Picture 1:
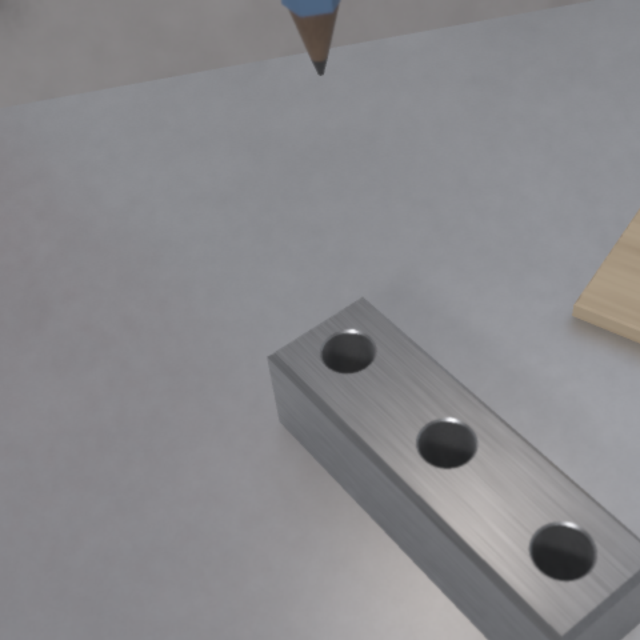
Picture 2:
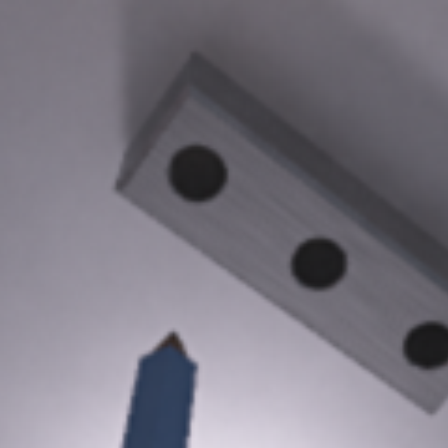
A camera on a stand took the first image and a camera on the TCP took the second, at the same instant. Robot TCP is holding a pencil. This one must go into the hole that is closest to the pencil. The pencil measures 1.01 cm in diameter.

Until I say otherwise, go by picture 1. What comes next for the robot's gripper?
It's lined up and straight, so slide it straight in.
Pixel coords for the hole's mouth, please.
(348,351)
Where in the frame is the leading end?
(320,73)
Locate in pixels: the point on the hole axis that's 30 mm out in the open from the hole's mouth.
(339,255)
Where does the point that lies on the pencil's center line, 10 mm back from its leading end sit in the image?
(315,20)
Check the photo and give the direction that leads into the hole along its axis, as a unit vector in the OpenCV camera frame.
[0.06, 0.63, 0.77]
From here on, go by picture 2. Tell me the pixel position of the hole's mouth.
(197,174)
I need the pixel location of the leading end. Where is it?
(174,334)
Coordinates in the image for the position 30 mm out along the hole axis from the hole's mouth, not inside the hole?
(189,230)
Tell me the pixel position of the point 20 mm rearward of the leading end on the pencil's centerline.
(164,395)
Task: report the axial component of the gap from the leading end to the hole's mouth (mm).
73
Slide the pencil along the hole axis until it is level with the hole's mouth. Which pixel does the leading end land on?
(197,175)
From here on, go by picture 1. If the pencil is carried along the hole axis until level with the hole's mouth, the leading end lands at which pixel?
(347,352)
